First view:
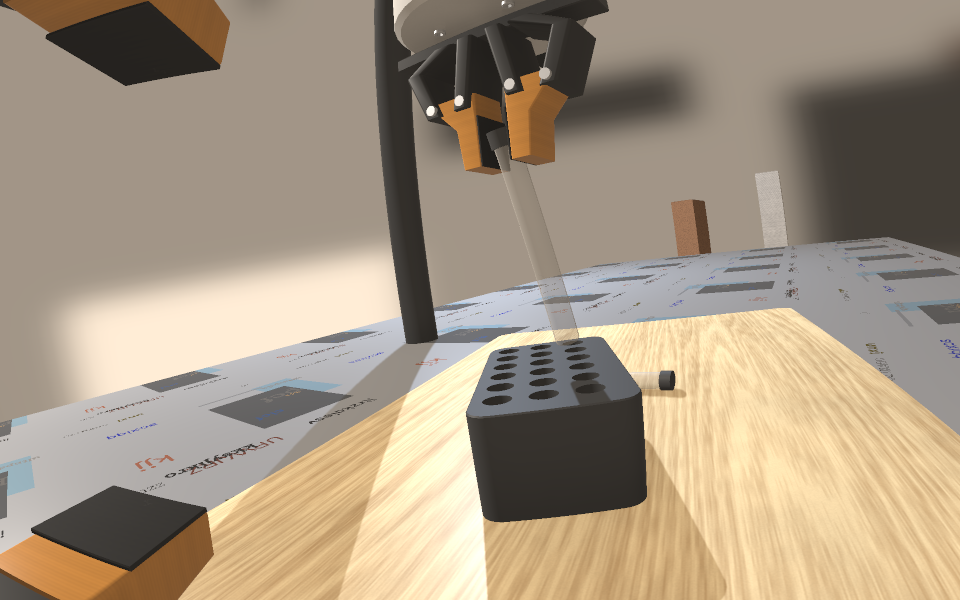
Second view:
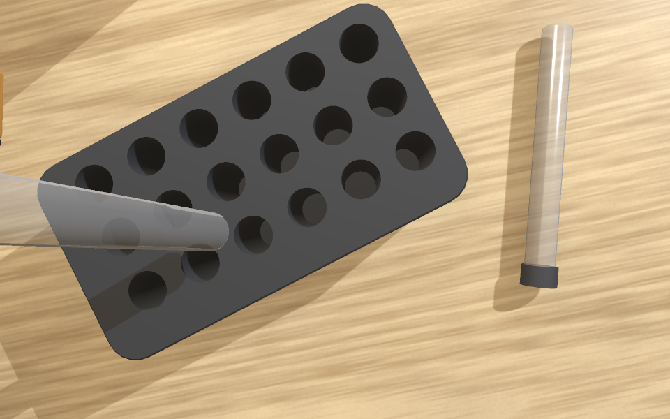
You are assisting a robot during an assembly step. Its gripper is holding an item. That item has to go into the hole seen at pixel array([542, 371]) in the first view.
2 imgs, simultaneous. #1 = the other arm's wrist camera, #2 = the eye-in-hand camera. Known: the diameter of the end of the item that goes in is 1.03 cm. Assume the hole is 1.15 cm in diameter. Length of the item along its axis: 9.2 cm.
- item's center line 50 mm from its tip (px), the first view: (533, 228)
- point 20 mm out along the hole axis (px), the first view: (536, 327)
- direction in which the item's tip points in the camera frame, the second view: [0.24, 0.09, 0.97]

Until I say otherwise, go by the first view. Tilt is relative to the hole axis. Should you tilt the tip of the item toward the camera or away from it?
toward

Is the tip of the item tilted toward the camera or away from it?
away
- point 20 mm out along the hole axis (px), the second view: (206, 176)

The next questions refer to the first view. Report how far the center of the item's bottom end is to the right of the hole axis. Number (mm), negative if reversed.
12.7

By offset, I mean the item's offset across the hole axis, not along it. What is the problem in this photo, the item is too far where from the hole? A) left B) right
B
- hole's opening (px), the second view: (226, 181)

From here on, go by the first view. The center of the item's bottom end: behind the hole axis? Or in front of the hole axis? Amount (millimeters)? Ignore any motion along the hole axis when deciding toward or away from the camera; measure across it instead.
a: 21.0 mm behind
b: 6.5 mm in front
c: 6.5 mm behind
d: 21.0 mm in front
b

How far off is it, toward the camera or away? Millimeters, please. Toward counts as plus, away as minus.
+6.5 mm
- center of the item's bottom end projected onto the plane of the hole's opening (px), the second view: (225, 230)
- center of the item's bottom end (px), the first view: (568, 341)
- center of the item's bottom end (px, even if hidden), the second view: (212, 232)
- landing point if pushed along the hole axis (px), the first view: (571, 371)

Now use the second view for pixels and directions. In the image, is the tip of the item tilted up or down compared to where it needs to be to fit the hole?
down

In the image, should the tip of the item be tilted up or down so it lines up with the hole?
up
